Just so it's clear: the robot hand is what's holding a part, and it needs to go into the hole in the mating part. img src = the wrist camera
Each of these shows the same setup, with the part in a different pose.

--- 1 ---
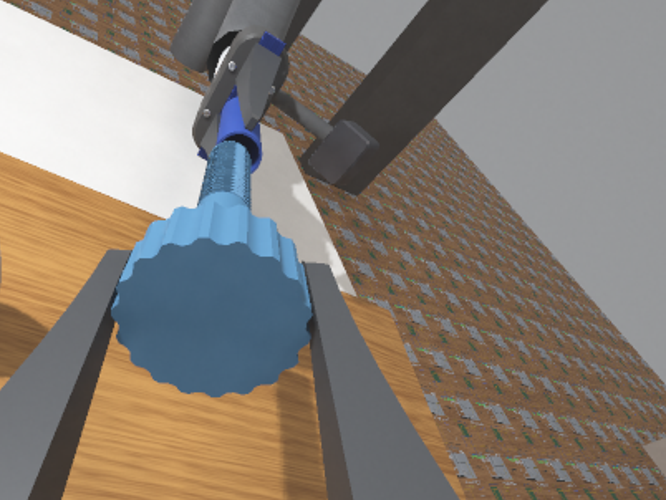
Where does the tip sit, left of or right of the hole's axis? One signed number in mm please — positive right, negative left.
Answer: -3.9
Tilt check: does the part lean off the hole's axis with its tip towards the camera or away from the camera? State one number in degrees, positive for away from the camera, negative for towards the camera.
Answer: +1
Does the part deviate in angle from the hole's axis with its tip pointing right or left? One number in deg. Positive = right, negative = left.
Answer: 0
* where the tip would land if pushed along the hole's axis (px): (230, 154)

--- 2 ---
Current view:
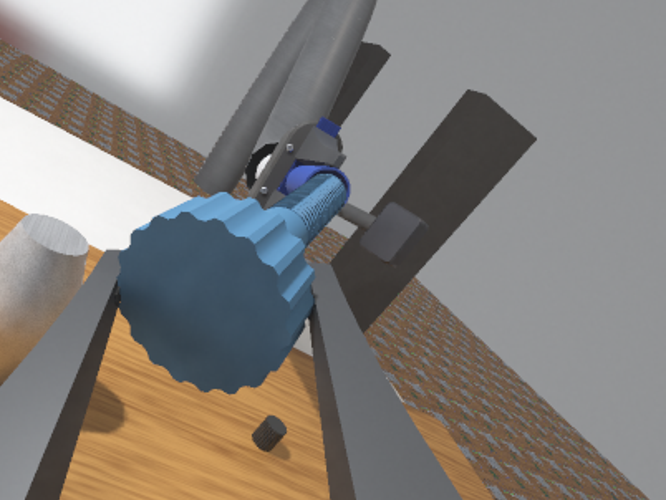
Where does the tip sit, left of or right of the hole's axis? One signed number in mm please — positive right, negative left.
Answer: -3.6
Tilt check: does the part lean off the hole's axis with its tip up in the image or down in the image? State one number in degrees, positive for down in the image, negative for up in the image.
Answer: -9
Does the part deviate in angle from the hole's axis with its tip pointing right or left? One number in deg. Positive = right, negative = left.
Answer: +24
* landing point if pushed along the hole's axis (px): (318, 192)

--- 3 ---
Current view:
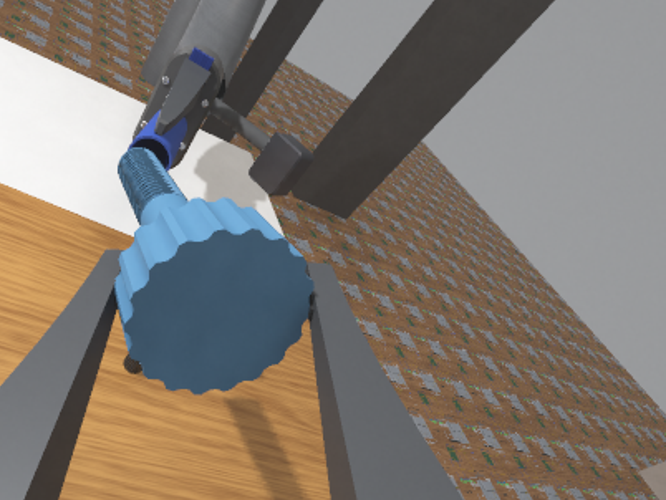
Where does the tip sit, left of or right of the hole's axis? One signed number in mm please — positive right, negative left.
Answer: -0.8
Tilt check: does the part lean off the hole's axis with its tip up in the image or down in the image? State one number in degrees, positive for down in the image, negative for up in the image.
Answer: -1
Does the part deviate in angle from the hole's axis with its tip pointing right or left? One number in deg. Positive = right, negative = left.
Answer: -21
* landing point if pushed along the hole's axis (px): (147, 155)

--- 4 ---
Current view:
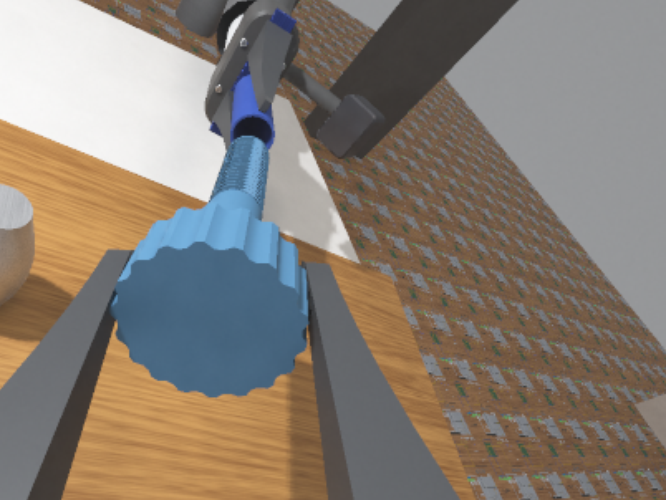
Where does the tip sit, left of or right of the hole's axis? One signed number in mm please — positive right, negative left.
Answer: -2.2
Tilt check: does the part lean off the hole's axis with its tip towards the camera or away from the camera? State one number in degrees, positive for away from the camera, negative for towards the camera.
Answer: +4
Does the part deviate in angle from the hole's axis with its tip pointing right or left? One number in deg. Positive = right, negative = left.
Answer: +4
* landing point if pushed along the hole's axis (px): (247, 131)

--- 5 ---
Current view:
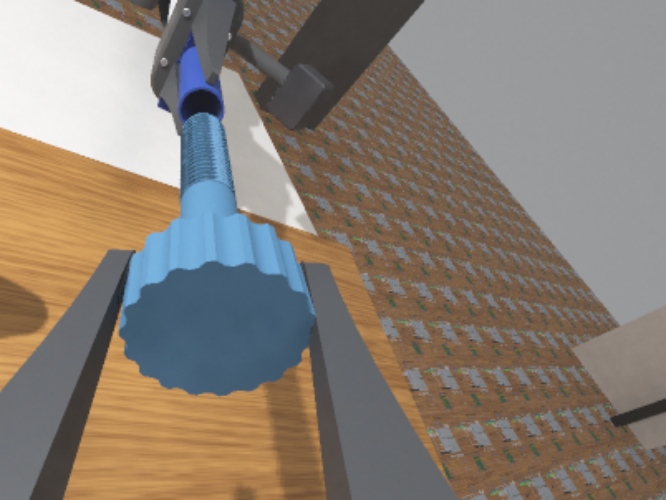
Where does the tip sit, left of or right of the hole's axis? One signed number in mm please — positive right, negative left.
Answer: +0.1
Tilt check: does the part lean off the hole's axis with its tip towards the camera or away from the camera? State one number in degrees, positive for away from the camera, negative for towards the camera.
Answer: 0
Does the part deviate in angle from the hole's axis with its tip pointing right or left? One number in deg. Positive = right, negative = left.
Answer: 0
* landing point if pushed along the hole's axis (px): (201, 110)

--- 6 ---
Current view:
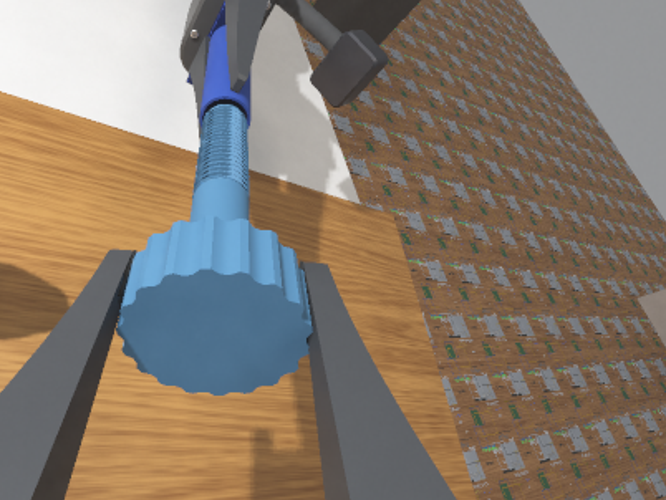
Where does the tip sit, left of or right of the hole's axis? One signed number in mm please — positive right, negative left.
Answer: 0.0
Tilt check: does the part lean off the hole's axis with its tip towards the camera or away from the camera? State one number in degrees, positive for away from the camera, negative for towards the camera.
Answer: +7
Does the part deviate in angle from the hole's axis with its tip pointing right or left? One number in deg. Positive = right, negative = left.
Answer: 0
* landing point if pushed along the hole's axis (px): (225, 120)

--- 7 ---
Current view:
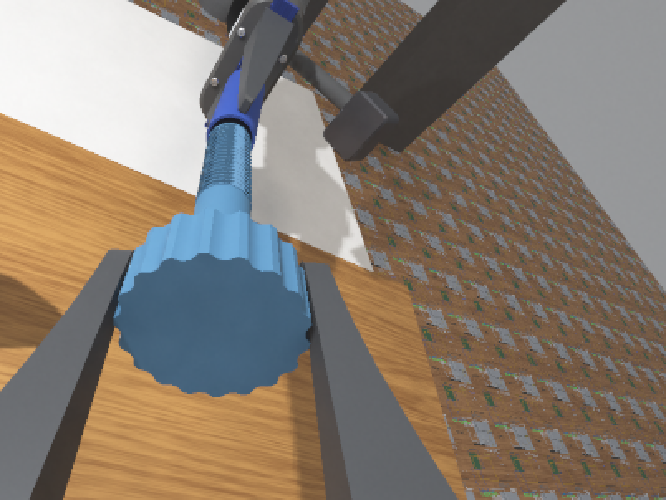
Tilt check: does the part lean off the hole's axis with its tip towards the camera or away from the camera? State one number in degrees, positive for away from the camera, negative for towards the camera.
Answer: +3
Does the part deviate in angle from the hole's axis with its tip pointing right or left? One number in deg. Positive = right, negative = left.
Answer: -4
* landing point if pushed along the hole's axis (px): (230, 138)

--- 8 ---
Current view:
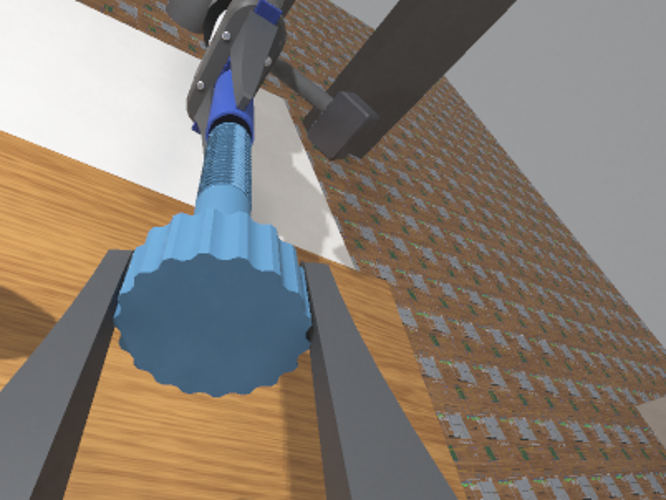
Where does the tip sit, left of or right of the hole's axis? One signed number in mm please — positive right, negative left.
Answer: 0.0
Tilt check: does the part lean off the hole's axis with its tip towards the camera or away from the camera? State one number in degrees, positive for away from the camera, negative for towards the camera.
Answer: 0
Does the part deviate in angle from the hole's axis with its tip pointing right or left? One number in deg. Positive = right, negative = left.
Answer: 0
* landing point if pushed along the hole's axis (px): (229, 136)
